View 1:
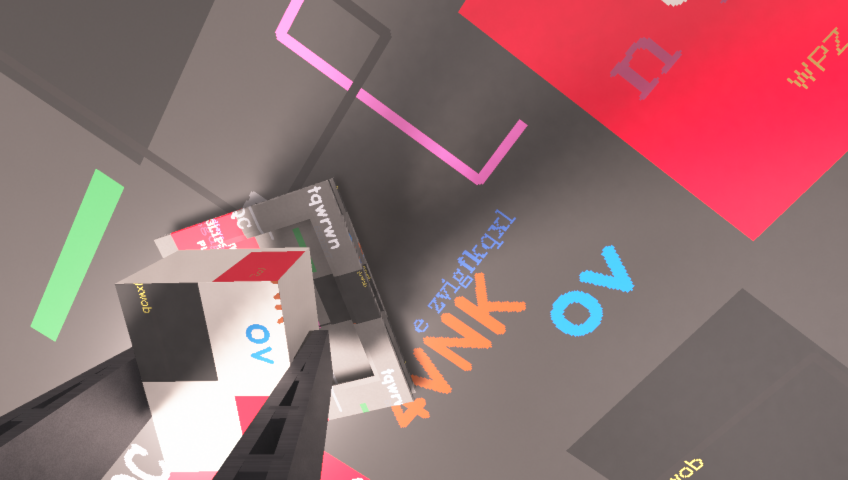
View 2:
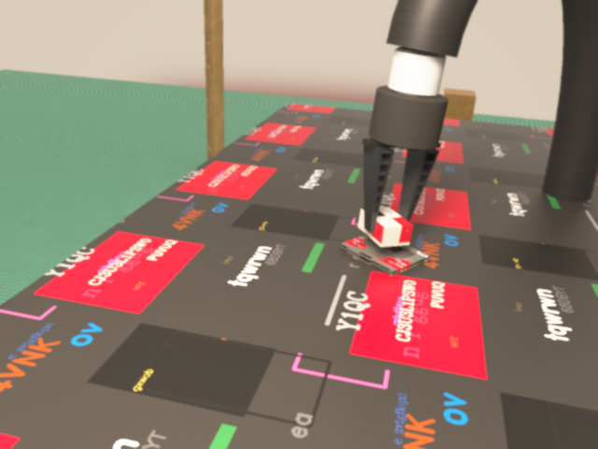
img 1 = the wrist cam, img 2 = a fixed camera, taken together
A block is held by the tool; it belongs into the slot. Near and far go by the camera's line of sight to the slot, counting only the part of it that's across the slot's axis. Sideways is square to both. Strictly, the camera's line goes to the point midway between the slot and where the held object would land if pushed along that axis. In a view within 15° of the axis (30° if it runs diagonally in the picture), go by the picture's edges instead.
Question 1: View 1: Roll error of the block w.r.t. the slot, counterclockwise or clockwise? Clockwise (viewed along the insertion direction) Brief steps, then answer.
Across its leading end, its midline runs from [198, 334] to [319, 332]
Matched to the slot, that would run from [204, 349] to [314, 316]
So it's rolled about 17° clockwise
=> Clockwise
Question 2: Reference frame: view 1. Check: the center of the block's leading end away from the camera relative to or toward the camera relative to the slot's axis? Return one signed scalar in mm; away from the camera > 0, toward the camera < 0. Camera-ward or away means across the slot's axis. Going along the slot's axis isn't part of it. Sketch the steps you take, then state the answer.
View 1: leading end at [258, 333], slot at [286, 318]
View 2: leading end at [382, 235], slot at [383, 248]
Let g be the gap along the axis, d the offset away from view 1's camera, and s the offset to the right in view 1
s ≈ -3.6 mm
In view 1 it looks 9.1 mm out along the axis: 0.59 g + 0.81 d + 0.02 s = 9.1
In view 2 it looks 16.3 mm out along the axis: 0.9 g - 0.42 d - 0.08 s = 16.3
Solving: g = 17.2 mm, d = -1.2 mm
=> -1.2
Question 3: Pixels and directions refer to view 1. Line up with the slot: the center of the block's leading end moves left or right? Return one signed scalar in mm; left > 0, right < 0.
-3.6
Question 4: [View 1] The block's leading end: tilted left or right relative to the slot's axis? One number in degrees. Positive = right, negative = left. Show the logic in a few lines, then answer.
Leading end at [258, 333]
20 mm back along its center line: [228, 370]
If it were straight, that would be at [223, 369]
The difference has a component of 4.8 px right
At about 3.6 px/mm, that's 4.8 / 3.6 = 1.3 mm
Its tail end leans asin(1.3 / 20) = 4° that way, so its leading end points left
=> -4
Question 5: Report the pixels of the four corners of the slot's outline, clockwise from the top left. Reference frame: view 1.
[194, 256], [308, 219], [374, 377], [268, 402]
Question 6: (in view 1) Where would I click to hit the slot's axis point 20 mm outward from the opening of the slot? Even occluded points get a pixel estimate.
[260, 347]
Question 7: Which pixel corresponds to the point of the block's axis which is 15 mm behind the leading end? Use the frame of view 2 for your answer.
[384, 224]
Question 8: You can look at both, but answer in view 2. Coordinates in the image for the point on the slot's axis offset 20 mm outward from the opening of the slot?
[385, 234]
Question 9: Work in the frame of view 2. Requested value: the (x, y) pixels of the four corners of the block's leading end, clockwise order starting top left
[357, 226], [384, 225], [408, 244], [380, 247]
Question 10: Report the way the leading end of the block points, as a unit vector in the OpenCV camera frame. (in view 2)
[-0.12, 0.91, 0.39]
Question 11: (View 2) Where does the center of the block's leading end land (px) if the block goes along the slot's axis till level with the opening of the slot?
[381, 247]
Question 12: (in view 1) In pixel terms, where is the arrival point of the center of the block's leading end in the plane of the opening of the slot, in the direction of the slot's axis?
[281, 309]
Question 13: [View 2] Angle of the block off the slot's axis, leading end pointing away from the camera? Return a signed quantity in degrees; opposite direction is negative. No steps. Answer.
-1
